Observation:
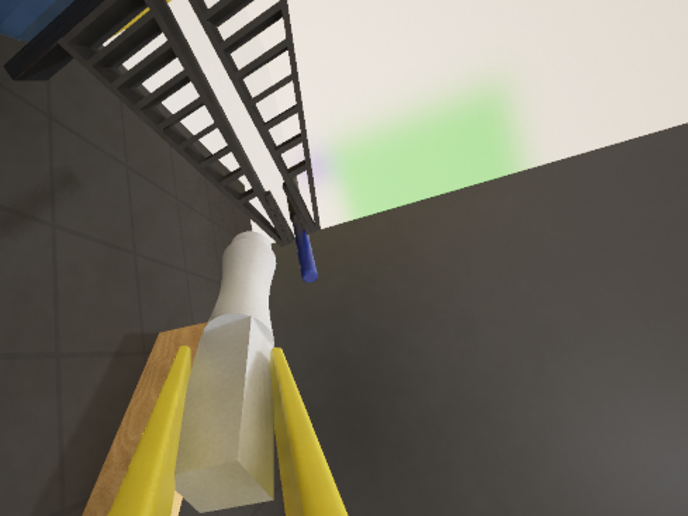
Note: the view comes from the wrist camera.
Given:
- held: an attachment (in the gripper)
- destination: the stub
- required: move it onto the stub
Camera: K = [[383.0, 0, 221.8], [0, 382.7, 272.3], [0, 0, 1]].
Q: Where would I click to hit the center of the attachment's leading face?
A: (250, 249)

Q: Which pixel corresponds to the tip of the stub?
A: (309, 277)

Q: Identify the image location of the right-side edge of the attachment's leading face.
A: (271, 247)

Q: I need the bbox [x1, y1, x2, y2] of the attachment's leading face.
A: [230, 230, 271, 267]

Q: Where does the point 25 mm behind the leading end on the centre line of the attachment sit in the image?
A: (244, 295)

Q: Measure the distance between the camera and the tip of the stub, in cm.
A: 14.0 cm

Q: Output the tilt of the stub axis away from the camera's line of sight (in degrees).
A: 38

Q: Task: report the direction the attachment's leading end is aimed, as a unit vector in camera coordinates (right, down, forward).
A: [0.13, -0.54, 0.83]

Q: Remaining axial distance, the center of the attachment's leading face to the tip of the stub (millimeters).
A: 7.0 mm

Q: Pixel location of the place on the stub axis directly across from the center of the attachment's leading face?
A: (312, 289)

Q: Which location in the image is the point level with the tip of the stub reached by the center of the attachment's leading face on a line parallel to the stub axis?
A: (250, 238)

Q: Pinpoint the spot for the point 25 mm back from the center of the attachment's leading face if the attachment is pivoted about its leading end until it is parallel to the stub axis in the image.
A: (250, 299)

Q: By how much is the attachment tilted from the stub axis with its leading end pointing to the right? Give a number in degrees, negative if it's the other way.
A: 3

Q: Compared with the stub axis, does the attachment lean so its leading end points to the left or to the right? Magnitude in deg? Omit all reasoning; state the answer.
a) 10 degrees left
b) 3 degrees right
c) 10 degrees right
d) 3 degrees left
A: b

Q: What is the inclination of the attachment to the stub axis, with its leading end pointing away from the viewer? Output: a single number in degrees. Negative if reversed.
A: 4

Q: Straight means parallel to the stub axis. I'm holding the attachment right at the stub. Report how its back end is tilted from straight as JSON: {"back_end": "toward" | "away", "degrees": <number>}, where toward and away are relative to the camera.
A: {"back_end": "toward", "degrees": 4}

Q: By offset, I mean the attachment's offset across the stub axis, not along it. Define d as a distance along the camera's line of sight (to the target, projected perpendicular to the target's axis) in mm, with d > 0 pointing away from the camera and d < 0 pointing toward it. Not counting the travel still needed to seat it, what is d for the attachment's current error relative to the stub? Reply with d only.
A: -19.1

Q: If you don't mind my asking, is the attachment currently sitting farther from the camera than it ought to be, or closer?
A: closer
